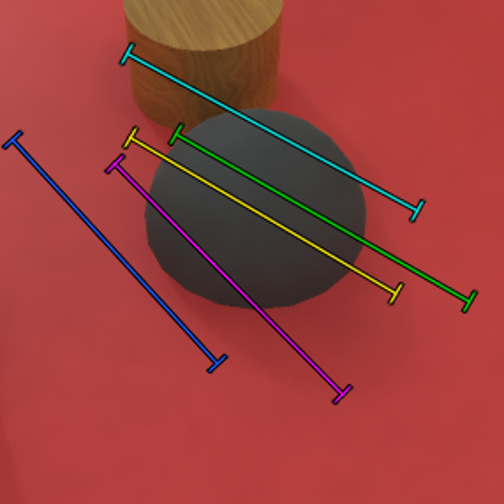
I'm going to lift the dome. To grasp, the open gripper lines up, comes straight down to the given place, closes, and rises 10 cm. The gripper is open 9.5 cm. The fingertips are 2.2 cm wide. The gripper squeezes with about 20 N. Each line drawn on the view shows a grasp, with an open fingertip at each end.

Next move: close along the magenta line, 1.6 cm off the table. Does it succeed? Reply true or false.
false
